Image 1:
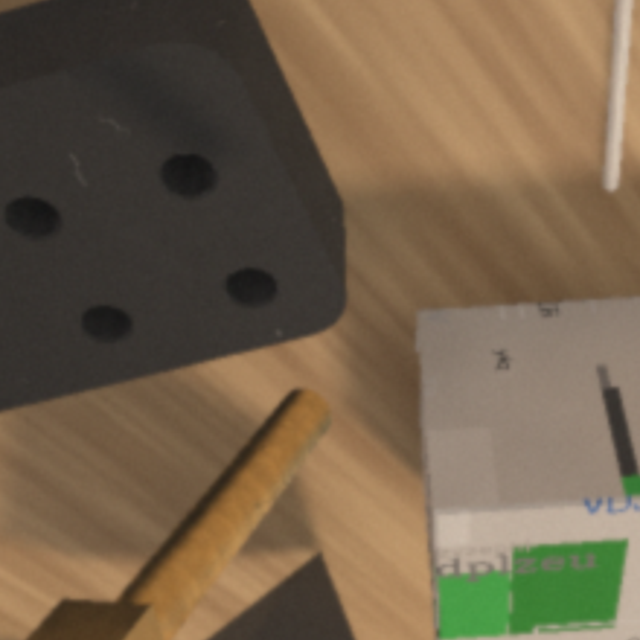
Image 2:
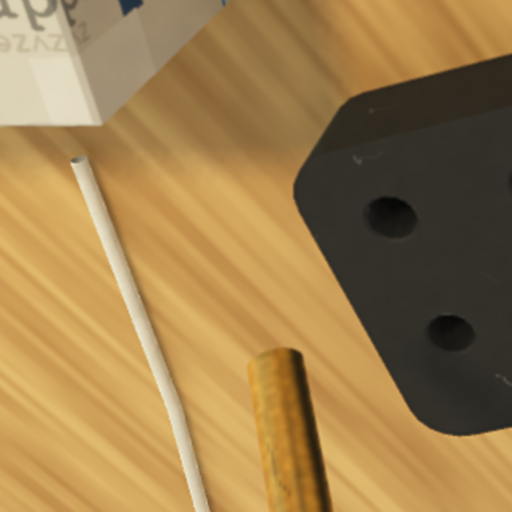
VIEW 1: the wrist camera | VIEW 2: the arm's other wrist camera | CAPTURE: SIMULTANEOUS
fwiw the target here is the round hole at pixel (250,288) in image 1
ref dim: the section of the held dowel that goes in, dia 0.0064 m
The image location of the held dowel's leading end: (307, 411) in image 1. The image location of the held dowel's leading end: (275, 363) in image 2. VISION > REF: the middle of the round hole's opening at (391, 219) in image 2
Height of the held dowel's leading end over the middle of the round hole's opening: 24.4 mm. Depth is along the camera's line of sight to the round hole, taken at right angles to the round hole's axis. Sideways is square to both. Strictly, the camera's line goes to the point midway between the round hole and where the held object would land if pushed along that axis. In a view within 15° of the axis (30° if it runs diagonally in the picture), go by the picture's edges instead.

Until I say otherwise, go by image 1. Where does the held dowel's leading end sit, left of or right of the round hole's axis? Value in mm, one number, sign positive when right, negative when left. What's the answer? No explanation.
8
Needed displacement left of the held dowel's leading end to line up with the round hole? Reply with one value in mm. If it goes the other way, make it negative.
8
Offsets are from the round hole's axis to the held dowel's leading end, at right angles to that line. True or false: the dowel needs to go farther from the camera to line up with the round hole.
True
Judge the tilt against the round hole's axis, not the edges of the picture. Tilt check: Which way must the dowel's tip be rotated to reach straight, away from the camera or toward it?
The tip must be rotated 17° toward the camera.
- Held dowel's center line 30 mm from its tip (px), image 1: (174, 580)
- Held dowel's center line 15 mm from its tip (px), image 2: (295, 475)
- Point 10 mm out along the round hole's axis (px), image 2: (371, 262)
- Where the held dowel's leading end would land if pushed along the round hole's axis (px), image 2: (337, 244)
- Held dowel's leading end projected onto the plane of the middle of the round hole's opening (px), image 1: (308, 262)
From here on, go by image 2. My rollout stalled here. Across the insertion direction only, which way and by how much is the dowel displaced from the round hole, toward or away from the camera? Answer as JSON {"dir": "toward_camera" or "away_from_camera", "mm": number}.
{"dir": "away_from_camera", "mm": 8}
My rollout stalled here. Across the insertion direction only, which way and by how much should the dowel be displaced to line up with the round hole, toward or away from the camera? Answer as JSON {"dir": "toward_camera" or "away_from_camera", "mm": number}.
{"dir": "toward_camera", "mm": 8}
